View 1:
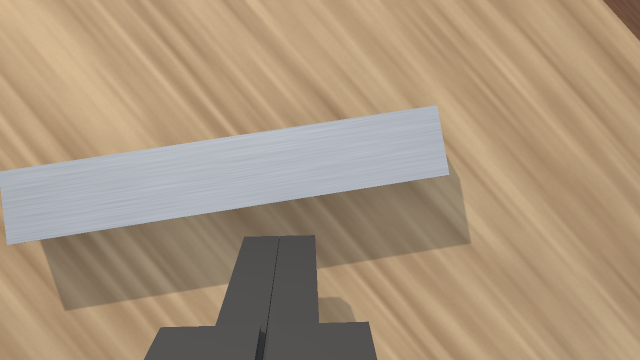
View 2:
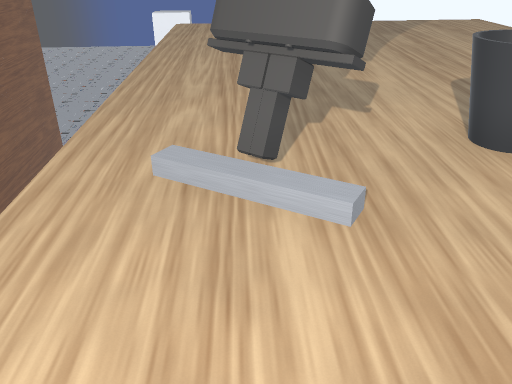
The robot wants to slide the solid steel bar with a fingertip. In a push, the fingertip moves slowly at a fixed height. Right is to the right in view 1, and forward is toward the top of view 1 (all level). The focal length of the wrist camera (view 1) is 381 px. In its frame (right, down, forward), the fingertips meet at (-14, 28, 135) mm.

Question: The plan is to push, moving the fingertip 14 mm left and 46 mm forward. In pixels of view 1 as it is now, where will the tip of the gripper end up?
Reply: (243, 128)

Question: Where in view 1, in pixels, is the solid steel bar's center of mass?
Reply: (232, 174)

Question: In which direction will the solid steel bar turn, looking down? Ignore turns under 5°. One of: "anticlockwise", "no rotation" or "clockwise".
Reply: anticlockwise

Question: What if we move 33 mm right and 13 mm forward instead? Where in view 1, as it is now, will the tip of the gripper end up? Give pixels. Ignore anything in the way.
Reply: (373, 220)
